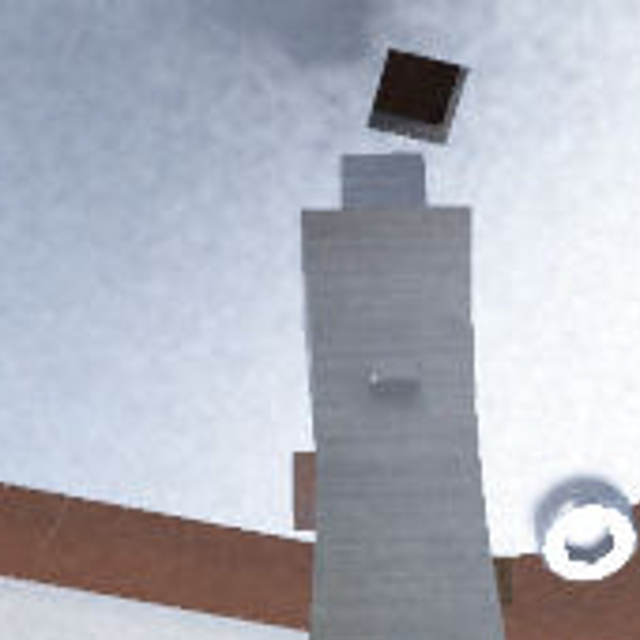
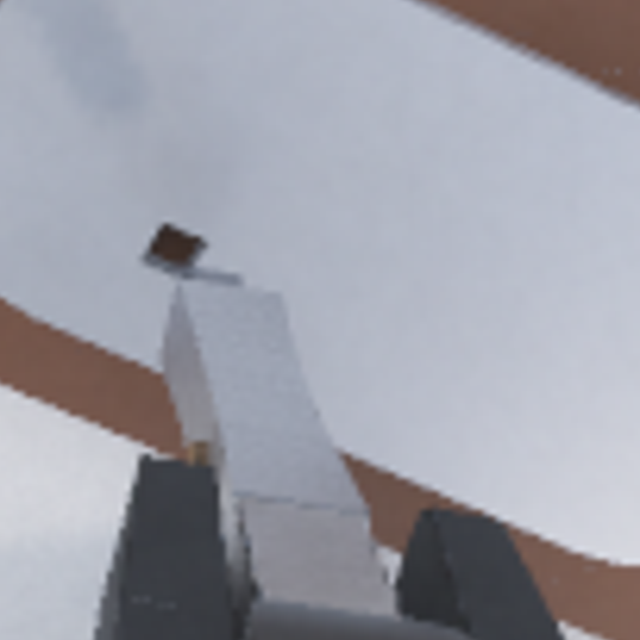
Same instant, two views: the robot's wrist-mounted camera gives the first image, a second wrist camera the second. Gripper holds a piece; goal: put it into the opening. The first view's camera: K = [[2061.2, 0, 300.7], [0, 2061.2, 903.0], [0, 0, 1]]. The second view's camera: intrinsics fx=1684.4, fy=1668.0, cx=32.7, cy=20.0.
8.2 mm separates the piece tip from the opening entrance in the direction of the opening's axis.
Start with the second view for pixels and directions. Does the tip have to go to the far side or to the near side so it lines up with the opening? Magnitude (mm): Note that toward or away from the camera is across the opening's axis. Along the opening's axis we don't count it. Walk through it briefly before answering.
The second view: tip at (209, 292), opening at (174, 252)
The first view: tip at (381, 187), opening at (417, 97)
Let g be the gap along the axis, d the offset away from the second view's camera, and s the offset to the right in the second view
s ≈ 2.8 mm
In the second view it looks 3.8 mm out along the axis: 0.51 g + 0.86 d - 0.02 s = 3.8
In the first view it looks 4.2 mm out along the axis: 0.42 g - 0.9 d + 0.11 s = 4.2
Solving: g = 8.3 mm, d = -0.4 mm
Final answer: far side, 0.4 mm
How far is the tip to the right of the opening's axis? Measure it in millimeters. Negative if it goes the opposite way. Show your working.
Tip at (209, 292), opening at (174, 252)
Gap along the axis ≈ 8.2 mm
Pushed straight in, it lands at (204, 245)
Its miss has a component of 30.5 px right
Scale that way ≈ 10.87 px/mm
Offset = 30.5 / 10.87 = 2.8 mm
Final answer: +2.8
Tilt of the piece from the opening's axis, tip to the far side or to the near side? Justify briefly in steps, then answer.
If it were straight, the piece would be seen about 32° from end-on
It's seen about 25° from end-on
Its back end leans 32 - 25 = 7° to the near side, so its tip points to the far side
Final answer: far side
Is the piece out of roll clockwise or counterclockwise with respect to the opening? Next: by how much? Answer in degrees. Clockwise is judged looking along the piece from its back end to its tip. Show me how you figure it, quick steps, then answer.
Across its tip, its midline runs from (184, 288) to (234, 296)
Matched to the opening, that would run from (186, 282) to (232, 302)
So it's rolled about 16° counterclockwise
Final answer: counterclockwise, 16°
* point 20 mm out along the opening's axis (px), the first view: (445, 271)
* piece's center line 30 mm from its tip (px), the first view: (400, 577)
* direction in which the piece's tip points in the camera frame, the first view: [-0.01, -0.81, 0.58]
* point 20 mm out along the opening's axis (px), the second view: (184, 376)
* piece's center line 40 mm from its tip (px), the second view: (285, 543)
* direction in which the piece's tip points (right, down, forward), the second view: [-0.02, -0.25, 0.97]
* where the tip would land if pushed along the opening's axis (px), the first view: (373, 120)
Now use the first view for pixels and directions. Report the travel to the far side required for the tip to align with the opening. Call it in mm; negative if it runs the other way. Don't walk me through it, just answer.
-0.9
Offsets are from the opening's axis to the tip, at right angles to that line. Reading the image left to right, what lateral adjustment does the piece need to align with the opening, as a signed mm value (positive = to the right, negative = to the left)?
+2.7 mm
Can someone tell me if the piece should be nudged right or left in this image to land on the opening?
It should be nudged right.
